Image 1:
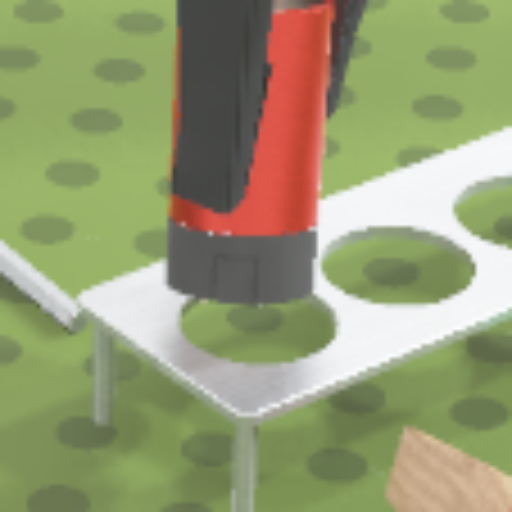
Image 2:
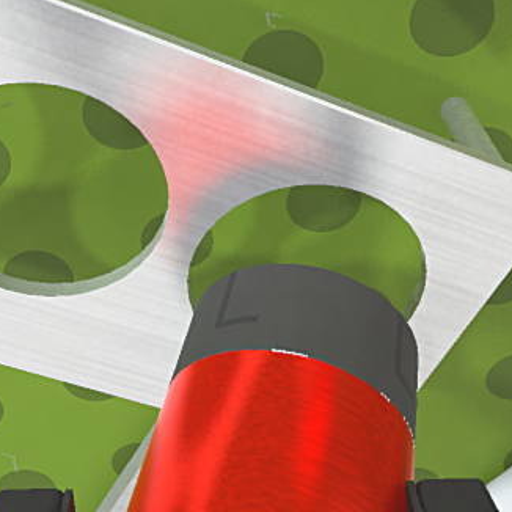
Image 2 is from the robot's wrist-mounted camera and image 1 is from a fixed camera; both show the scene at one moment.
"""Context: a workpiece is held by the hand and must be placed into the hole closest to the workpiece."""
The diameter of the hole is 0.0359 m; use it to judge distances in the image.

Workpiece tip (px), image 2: (302,343)
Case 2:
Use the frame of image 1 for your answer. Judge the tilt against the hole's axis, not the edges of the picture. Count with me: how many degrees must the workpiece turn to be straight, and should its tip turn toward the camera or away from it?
16.0 degrees, away from the camera.
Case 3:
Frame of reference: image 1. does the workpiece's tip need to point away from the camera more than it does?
yes
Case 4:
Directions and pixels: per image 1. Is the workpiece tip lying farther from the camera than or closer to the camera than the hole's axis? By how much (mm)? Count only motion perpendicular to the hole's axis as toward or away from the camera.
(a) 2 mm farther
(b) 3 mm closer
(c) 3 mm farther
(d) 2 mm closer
c
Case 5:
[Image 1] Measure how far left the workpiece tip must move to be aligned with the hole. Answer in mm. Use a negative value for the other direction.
-5
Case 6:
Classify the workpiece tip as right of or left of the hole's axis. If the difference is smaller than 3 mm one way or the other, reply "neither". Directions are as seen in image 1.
Left
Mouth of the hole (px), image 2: (306,284)
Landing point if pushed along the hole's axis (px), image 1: (238,312)
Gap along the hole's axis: 6 mm
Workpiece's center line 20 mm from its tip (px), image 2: (278,467)
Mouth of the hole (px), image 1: (258,321)
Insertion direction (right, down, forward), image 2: [-0.01, -0.50, 0.87]
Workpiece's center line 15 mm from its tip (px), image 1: (243,217)
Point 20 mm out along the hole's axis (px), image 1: (262,239)
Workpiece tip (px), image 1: (239,286)
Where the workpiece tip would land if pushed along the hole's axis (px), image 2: (297,312)
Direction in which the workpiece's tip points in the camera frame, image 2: [0.24, -0.58, 0.78]
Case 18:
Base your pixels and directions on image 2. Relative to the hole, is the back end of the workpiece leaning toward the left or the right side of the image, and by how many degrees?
Toward the left side, 15.4 degrees
